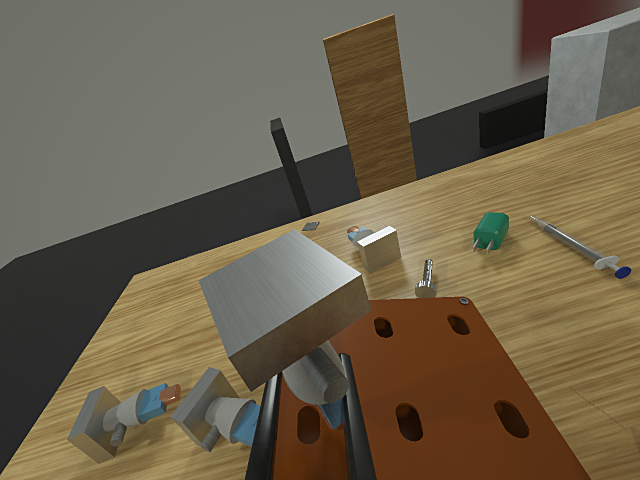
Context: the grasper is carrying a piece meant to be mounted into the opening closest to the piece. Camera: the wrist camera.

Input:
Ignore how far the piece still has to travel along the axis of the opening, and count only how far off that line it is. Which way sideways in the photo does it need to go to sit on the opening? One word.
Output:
left
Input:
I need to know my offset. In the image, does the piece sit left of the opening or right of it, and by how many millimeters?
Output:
Right of it, 11.0 mm
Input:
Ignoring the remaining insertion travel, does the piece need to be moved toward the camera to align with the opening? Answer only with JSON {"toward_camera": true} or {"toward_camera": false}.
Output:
{"toward_camera": false}
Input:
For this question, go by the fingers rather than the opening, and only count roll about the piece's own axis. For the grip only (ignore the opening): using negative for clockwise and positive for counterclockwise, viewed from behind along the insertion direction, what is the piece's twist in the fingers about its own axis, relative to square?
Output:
29°
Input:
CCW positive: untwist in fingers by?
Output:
-29°
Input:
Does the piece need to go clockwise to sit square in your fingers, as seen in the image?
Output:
Yes
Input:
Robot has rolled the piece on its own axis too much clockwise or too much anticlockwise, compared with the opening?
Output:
anticlockwise
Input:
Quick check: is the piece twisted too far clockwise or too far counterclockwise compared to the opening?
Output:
counterclockwise
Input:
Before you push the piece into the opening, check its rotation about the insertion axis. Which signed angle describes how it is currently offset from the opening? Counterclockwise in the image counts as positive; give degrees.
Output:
+29°
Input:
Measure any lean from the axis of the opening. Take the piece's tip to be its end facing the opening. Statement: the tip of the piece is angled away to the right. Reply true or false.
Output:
true
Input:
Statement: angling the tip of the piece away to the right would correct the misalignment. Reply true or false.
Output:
false
